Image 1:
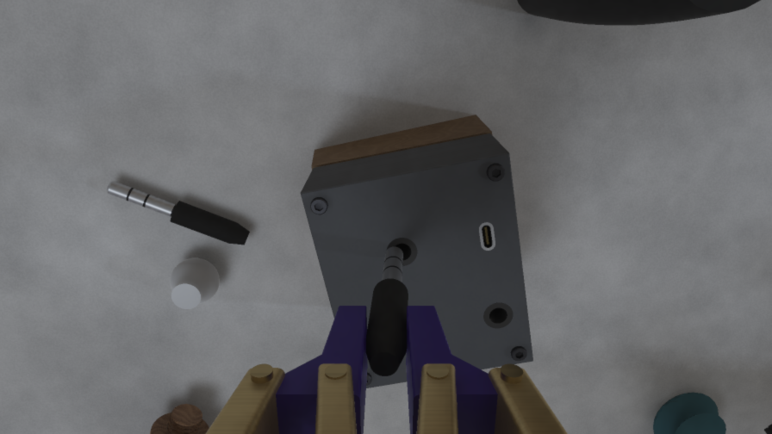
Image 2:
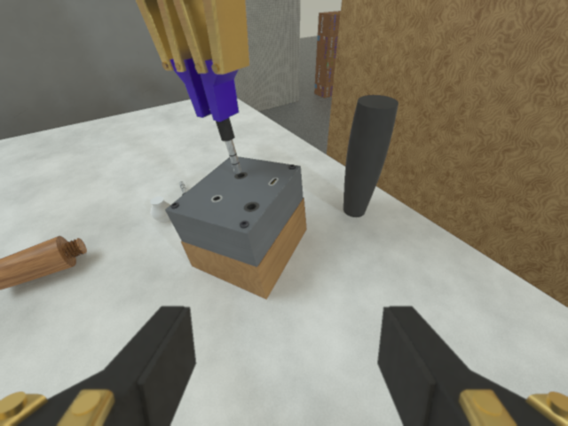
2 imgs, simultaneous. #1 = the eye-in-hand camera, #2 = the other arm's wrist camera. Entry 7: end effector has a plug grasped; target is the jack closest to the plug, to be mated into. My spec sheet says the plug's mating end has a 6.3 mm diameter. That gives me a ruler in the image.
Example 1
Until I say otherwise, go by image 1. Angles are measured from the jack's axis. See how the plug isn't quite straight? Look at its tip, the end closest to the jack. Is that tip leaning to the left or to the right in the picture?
Right
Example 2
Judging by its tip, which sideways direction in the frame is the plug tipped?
Right
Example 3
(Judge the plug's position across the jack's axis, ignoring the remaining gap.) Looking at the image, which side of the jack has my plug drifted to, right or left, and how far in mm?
Left, 3 mm
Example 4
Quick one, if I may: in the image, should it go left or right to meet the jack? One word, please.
right
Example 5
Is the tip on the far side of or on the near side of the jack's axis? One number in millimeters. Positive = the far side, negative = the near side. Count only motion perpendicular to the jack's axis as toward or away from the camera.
0
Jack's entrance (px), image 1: (401, 252)
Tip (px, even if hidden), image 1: (394, 253)
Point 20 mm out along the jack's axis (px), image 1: (403, 277)
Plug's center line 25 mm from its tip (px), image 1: (391, 286)
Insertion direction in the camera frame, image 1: [0.00, -0.36, 0.93]
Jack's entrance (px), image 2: (240, 175)
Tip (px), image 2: (238, 172)
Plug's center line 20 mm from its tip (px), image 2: (231, 150)
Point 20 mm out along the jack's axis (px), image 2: (235, 153)
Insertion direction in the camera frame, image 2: [0.10, 0.76, 0.64]
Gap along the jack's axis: 2 mm
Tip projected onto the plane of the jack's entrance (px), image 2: (238, 174)
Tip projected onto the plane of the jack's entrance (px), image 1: (394, 251)
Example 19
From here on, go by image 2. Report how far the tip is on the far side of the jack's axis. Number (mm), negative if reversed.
2
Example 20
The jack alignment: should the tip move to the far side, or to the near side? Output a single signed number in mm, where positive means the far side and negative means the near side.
-2
